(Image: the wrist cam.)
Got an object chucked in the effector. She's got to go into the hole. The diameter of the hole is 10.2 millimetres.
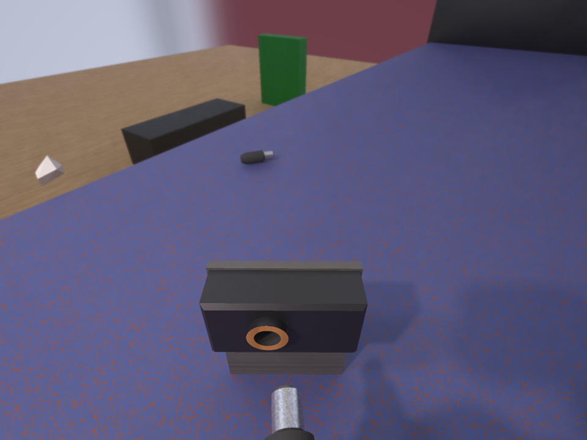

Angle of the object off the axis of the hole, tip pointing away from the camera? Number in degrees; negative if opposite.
+1
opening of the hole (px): (267, 338)
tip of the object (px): (286, 390)
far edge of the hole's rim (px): (267, 346)
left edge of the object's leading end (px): (275, 390)
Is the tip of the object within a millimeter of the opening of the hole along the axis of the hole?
no
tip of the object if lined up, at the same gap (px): (263, 390)
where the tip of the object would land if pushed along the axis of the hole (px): (287, 338)
